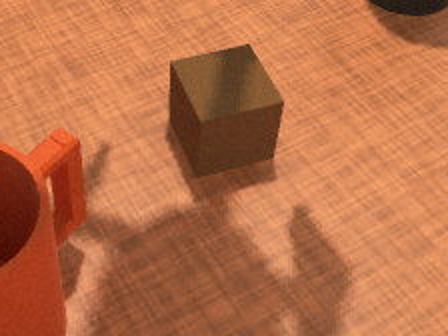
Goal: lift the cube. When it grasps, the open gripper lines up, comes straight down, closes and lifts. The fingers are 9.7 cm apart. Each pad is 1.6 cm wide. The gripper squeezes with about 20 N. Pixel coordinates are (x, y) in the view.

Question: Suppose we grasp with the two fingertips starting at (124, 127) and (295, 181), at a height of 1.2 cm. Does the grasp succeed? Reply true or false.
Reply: false
